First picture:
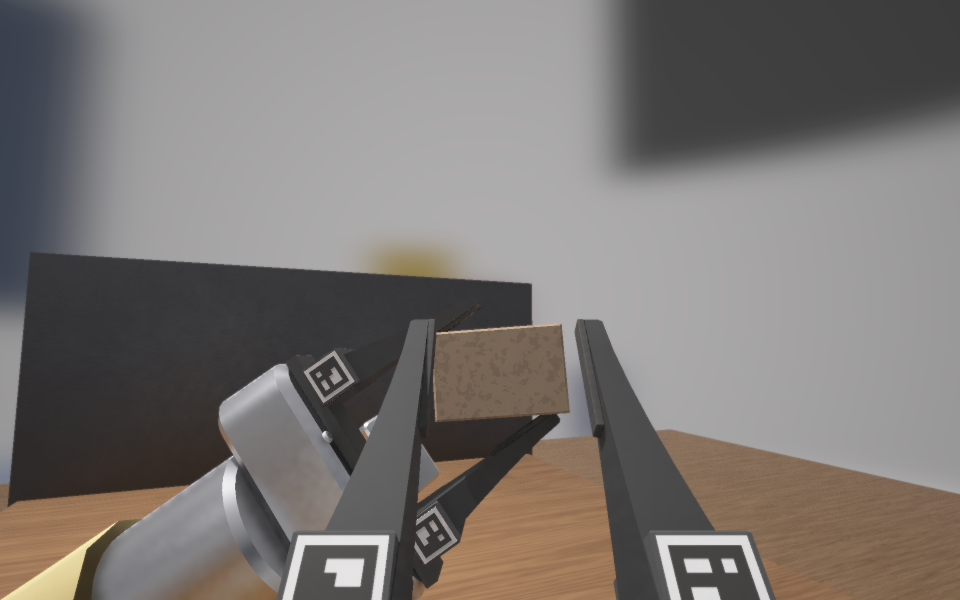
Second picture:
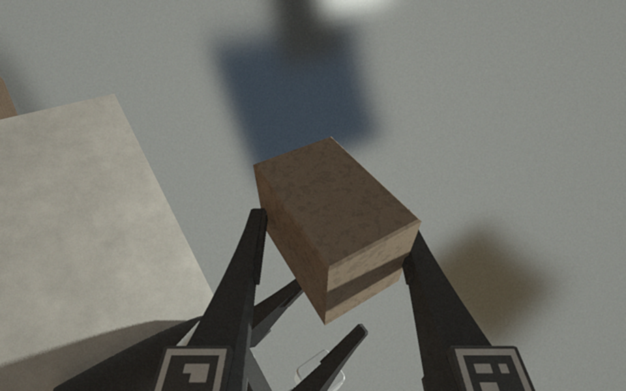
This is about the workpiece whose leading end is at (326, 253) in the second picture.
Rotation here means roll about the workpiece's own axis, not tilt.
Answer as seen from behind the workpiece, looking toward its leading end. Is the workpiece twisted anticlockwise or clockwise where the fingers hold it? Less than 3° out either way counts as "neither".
Anticlockwise
